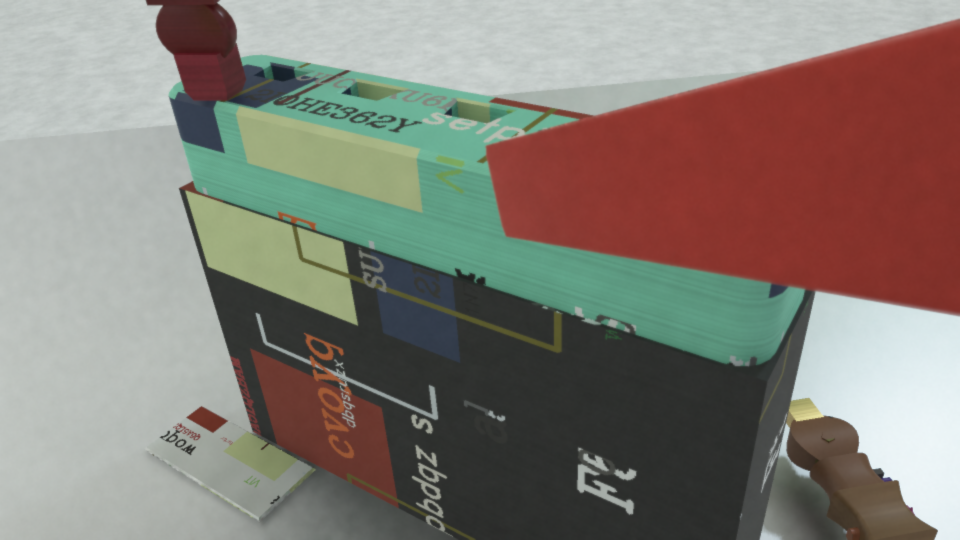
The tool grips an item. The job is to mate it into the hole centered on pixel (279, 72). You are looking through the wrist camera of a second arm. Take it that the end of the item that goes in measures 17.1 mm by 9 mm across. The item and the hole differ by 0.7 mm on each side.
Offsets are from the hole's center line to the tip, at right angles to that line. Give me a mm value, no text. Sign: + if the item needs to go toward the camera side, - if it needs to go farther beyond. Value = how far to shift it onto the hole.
-13.3
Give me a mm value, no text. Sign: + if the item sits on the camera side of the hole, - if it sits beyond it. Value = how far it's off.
13.3
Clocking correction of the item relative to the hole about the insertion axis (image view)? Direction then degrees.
CW 23 deg
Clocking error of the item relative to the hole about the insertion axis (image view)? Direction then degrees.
CCW 23 deg
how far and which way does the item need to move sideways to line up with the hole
19.9 mm right
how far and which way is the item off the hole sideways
19.9 mm left
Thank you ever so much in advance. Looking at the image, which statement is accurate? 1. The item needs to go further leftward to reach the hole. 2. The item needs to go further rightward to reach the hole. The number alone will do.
2
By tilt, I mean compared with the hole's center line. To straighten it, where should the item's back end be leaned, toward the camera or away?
It should be leaned away from the camera.
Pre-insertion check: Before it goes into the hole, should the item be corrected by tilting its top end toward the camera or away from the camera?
Its top end should be tilted 3° away from the camera.
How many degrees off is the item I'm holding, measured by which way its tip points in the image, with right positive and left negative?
2°
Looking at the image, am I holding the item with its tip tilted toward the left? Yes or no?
No
